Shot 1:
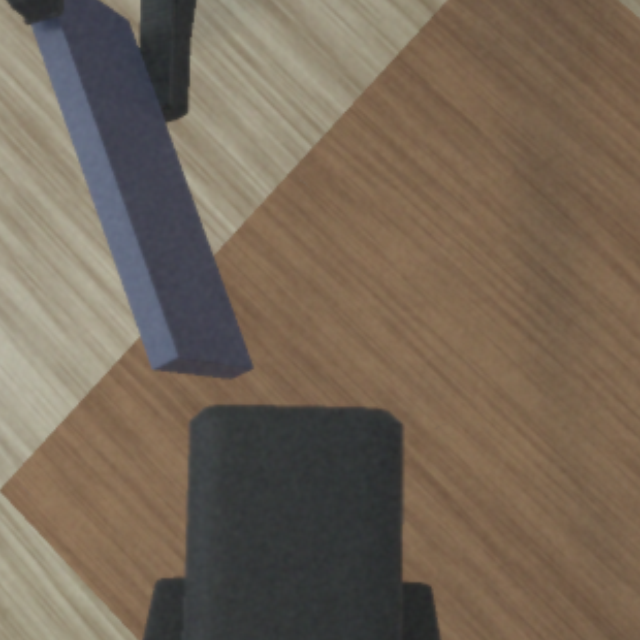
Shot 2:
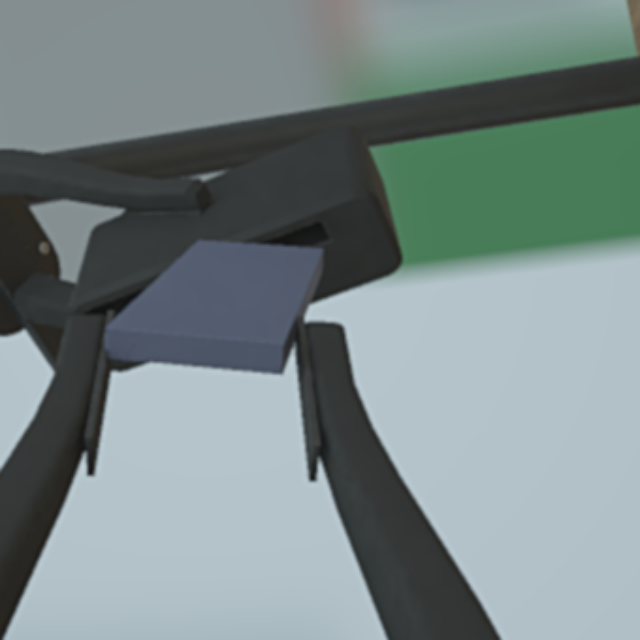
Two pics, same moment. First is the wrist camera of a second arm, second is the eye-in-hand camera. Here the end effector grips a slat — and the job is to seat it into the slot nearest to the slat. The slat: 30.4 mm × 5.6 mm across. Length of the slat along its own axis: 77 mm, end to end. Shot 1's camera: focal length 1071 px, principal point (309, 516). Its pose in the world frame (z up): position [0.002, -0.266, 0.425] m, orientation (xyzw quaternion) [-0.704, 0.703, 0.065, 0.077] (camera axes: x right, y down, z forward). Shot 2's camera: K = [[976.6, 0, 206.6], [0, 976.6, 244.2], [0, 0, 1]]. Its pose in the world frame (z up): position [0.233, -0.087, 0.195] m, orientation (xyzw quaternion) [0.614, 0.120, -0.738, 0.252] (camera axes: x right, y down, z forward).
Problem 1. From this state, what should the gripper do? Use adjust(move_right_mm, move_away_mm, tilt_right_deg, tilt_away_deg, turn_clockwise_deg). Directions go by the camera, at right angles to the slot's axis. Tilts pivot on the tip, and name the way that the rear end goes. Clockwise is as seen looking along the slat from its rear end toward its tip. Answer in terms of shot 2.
adjust(2.8, 10.1, 8, 19, -25)
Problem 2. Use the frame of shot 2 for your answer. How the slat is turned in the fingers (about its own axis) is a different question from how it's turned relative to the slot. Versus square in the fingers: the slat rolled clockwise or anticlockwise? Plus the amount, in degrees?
0°
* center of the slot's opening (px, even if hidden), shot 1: (260, 467)
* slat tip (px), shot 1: (206, 369)
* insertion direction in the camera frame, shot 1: [-0.02, 1.00, -0.10]
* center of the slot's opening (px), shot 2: (270, 252)
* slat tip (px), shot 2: (259, 255)
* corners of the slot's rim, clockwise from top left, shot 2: (212, 263), (321, 221), (330, 240), (222, 281)
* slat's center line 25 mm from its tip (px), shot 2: (243, 279)
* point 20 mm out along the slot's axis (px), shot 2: (272, 293)
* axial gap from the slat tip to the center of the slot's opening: 18 mm
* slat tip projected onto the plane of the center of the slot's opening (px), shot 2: (259, 219)
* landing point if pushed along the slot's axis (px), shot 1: (204, 467)
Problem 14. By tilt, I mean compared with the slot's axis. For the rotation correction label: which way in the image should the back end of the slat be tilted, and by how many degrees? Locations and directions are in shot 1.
Right, 21°
